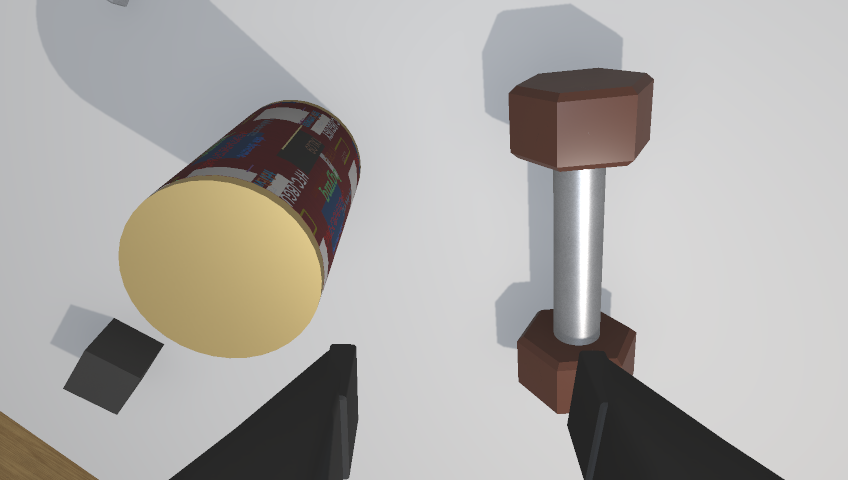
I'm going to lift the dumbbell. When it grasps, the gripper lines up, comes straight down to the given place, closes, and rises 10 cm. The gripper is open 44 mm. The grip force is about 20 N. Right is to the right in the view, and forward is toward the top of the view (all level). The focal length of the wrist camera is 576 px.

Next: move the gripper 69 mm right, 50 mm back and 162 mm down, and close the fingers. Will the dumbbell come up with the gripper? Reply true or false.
false
